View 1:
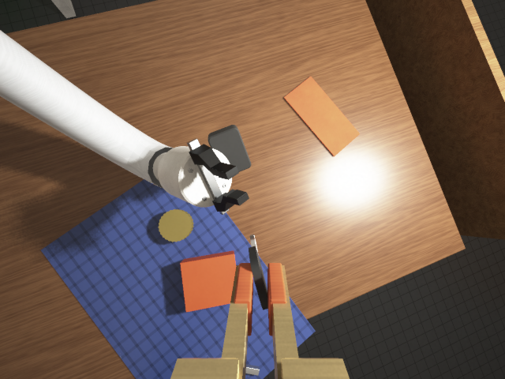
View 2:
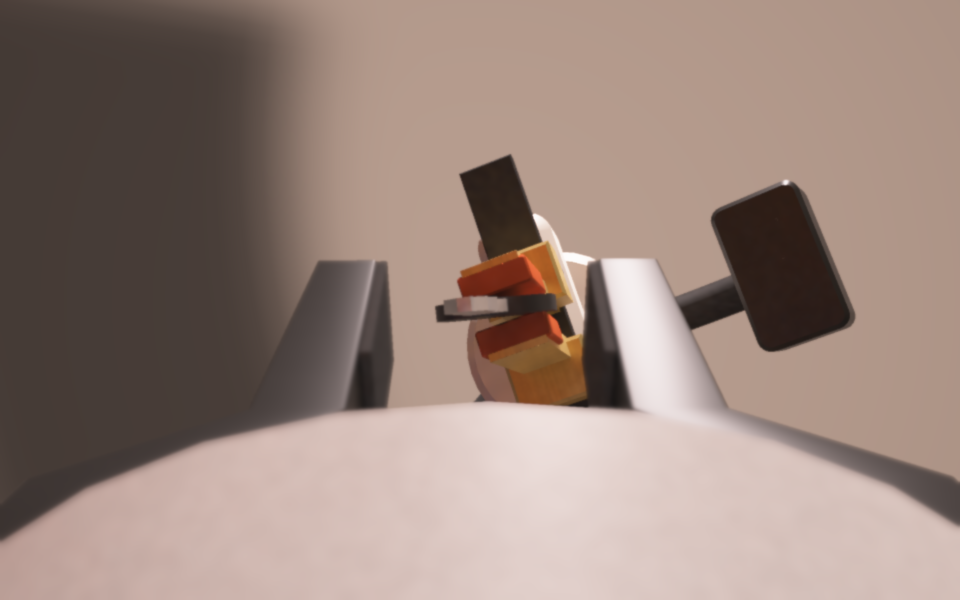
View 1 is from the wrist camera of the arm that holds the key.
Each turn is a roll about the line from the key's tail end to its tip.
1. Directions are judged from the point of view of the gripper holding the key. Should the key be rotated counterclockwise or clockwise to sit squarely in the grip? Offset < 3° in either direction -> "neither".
Clockwise
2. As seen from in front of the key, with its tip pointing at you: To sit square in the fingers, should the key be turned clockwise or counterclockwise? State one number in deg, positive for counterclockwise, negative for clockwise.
13.6
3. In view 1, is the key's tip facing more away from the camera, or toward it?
Away
